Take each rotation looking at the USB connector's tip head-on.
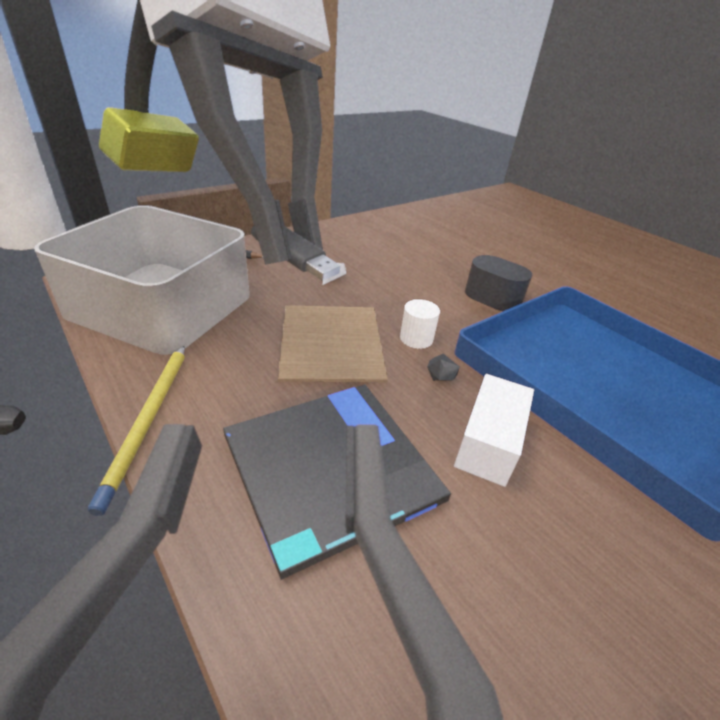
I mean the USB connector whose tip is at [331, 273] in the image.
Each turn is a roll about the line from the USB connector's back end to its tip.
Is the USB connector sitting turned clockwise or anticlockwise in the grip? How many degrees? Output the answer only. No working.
anticlockwise, 13.4°

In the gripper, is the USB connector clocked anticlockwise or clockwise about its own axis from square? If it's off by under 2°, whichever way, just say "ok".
anticlockwise

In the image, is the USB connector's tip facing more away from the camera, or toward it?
toward
